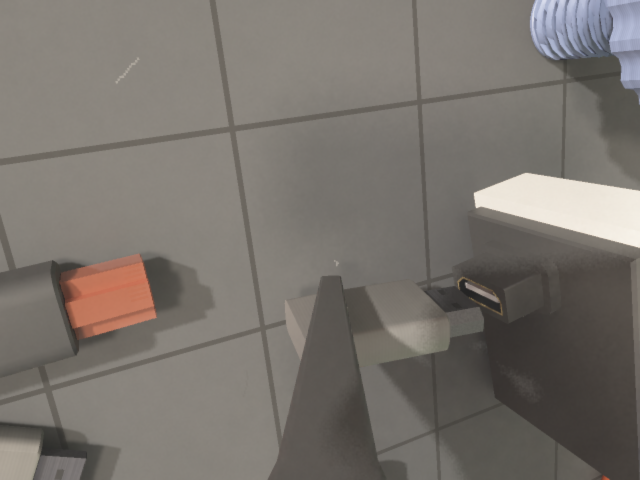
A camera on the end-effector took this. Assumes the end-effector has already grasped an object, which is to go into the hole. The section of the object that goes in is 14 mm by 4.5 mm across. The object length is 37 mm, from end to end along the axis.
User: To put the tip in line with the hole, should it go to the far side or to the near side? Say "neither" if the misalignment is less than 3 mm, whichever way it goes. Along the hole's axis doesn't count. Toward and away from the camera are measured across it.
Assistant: far side
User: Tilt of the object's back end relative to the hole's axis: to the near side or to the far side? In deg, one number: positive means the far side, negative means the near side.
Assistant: 0.5
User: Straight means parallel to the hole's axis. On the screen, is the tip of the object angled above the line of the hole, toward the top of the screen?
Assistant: No
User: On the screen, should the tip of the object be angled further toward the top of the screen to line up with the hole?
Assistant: Yes
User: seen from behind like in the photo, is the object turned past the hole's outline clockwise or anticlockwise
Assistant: clockwise
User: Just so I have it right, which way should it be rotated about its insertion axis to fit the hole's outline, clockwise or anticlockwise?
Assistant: Anticlockwise
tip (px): (466, 305)
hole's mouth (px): (478, 293)
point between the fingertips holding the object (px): (332, 314)
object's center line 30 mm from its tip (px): (331, 329)
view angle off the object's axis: 62.1°
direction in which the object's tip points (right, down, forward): [0.96, -0.13, 0.24]
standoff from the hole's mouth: 7.3 mm
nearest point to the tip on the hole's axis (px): (452, 305)
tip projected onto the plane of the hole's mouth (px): (494, 292)
